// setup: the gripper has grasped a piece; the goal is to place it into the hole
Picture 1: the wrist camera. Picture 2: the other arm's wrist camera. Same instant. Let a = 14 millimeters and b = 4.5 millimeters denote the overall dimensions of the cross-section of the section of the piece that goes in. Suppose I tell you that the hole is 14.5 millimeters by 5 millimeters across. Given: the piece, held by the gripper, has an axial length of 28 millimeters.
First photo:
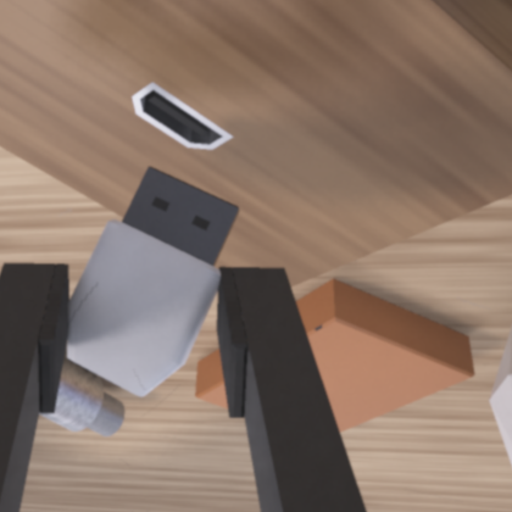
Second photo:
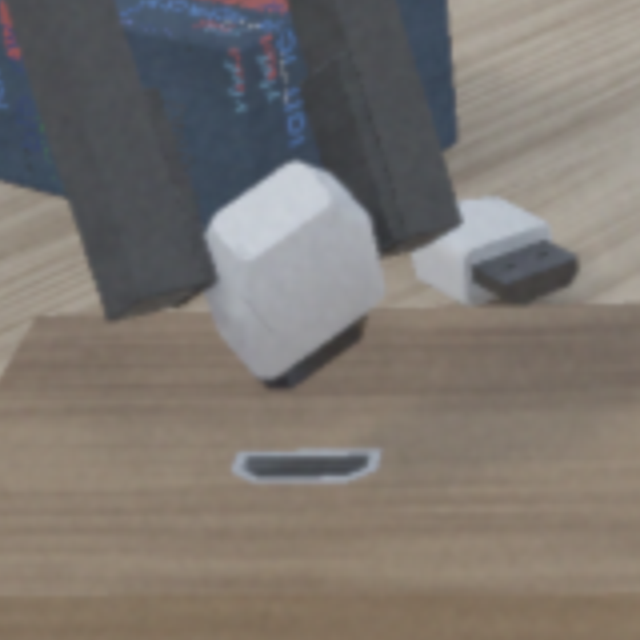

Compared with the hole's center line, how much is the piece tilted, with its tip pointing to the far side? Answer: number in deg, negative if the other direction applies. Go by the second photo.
34
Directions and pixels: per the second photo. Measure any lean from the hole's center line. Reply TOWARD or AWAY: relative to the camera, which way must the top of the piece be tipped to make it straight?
AWAY
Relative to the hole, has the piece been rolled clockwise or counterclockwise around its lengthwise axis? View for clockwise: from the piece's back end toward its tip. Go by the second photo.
Counterclockwise
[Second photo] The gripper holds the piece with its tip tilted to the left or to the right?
The tip is tilted to the right.
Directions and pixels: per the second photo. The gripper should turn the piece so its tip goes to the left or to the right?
So the tip goes to the left.
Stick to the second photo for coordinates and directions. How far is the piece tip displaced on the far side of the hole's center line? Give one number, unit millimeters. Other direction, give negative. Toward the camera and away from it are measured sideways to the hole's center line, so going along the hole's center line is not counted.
2.2
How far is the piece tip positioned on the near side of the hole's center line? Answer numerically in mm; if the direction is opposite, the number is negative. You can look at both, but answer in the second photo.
-2.2
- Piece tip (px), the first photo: (194, 188)
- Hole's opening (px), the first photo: (177, 120)
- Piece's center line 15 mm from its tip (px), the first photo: (149, 285)
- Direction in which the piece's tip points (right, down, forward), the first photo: [0.44, -0.88, 0.19]
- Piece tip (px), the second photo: (315, 352)
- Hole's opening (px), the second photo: (304, 466)
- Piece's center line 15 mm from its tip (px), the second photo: (293, 281)
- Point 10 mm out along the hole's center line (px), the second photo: (294, 387)
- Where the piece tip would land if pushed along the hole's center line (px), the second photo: (327, 454)
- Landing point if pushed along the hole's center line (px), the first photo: (200, 119)
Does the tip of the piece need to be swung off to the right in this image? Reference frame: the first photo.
No.
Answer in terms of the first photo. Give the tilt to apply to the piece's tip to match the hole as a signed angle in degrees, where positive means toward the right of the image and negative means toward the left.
-20°
